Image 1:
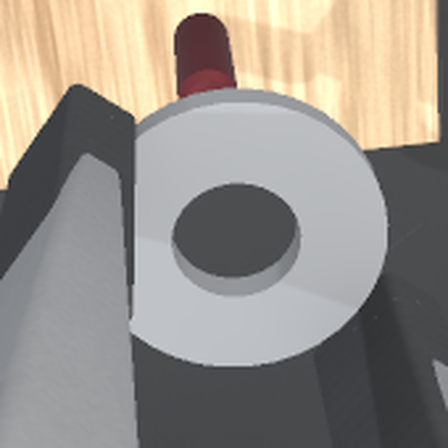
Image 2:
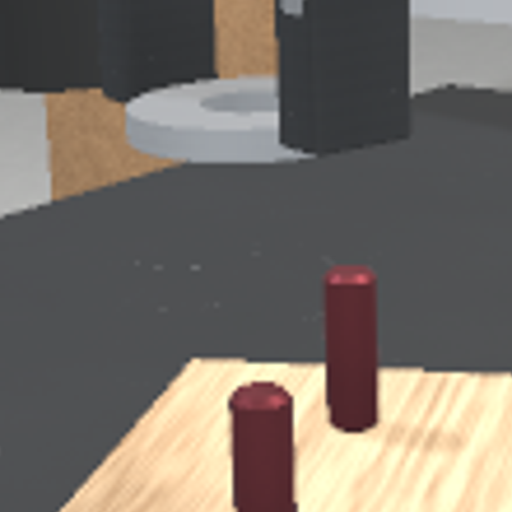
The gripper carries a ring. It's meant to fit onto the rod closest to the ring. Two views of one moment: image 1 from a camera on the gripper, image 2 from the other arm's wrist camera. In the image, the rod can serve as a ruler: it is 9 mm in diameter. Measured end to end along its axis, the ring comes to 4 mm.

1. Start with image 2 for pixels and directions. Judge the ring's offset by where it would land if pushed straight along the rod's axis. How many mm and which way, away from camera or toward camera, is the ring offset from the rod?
0.8 mm toward the camera.
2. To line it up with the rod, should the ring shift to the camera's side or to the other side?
the other side
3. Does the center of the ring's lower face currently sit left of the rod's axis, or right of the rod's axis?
Right
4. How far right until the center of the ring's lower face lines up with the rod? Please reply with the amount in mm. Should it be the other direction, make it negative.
-1.0
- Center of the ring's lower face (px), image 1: [233, 223]
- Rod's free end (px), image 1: [208, 101]
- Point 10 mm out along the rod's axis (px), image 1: [212, 129]
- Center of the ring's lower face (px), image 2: [256, 133]
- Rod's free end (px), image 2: [260, 389]
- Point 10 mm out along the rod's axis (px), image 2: [257, 322]
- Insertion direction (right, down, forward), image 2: [0.06, 0.96, 0.26]
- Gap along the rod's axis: 37.2 mm
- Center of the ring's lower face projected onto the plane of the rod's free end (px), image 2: [267, 391]
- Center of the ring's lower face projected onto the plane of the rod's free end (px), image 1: [217, 103]
